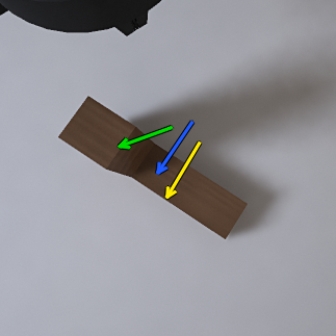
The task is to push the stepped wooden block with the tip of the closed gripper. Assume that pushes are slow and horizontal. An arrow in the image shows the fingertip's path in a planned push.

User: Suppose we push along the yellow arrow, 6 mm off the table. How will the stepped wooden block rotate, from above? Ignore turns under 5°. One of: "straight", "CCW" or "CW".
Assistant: CW
